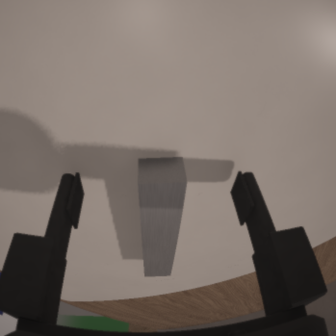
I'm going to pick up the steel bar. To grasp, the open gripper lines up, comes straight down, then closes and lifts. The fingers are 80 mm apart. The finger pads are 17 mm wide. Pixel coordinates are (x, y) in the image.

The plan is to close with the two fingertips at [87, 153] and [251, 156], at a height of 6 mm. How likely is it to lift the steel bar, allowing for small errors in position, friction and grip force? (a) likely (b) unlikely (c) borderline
c
